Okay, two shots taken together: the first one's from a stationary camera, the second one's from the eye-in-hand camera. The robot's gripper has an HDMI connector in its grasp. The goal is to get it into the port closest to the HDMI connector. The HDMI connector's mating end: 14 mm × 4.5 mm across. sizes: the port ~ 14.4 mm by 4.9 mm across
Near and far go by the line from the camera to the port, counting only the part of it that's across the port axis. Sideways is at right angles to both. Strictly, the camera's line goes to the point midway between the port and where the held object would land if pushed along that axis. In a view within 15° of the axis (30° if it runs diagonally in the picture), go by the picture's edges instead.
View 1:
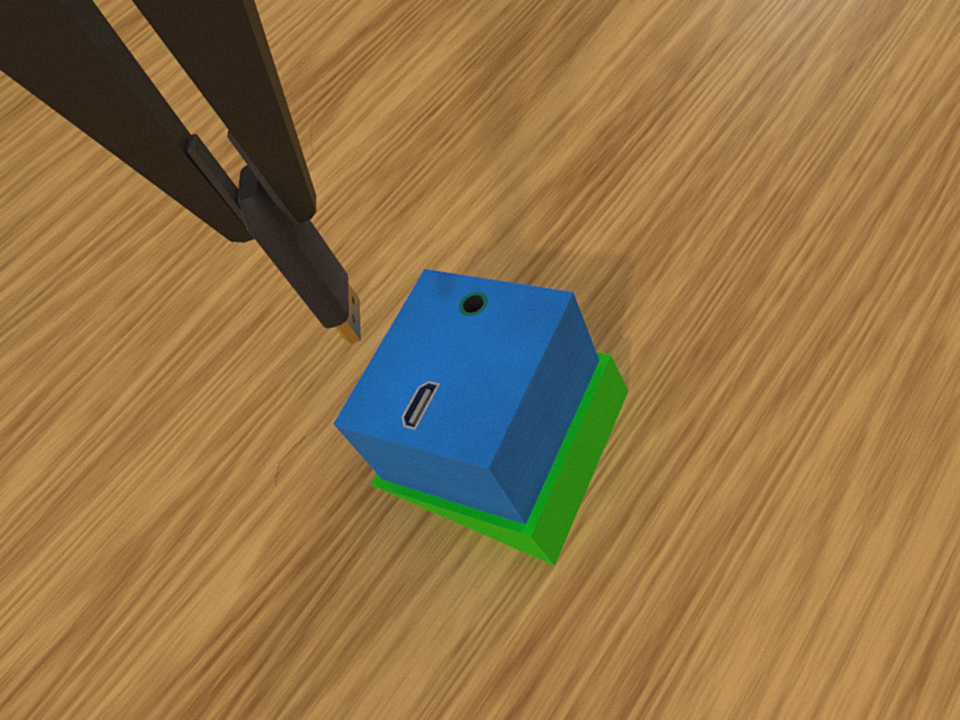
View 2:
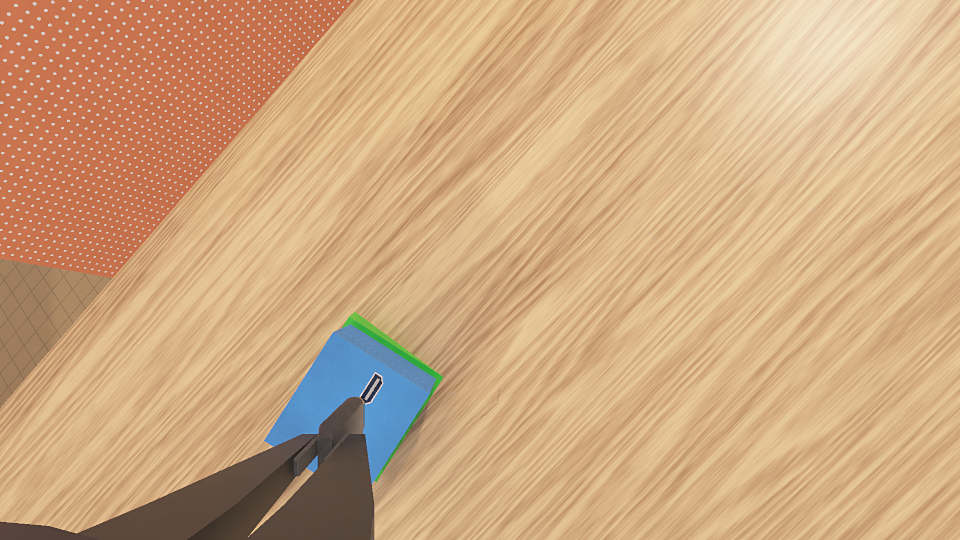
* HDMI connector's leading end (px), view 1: (352, 322)
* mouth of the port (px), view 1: (418, 404)
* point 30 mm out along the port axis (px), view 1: (374, 342)
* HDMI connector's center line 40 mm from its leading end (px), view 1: (270, 212)
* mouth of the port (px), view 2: (371, 389)
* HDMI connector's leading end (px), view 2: (359, 414)
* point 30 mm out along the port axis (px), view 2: (357, 406)
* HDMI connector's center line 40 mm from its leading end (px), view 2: (332, 446)
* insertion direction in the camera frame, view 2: [0.01, -0.01, 1.00]
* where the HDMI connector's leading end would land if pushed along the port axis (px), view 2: (377, 392)
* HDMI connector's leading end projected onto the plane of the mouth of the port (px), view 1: (410, 402)
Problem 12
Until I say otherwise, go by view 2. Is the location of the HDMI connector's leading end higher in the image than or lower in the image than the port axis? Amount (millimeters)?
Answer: lower, 1 mm
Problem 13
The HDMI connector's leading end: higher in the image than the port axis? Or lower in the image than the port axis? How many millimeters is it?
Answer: lower, 1 mm
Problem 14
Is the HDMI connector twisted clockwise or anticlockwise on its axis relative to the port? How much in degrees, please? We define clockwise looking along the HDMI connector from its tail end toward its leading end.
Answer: anticlockwise, 33 degrees
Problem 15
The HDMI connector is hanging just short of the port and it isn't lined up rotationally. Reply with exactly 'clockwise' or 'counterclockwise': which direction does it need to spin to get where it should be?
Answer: clockwise
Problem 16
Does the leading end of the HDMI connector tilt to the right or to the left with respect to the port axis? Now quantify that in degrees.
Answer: 0 degrees
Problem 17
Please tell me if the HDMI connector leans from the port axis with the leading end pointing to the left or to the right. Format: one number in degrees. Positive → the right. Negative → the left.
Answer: 0
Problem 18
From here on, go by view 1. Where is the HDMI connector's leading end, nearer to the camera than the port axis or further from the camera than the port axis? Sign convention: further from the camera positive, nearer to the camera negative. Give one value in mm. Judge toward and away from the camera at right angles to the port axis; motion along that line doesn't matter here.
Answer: 2
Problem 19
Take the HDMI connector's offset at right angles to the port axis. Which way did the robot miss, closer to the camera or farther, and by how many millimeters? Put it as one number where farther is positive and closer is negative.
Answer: +2 mm
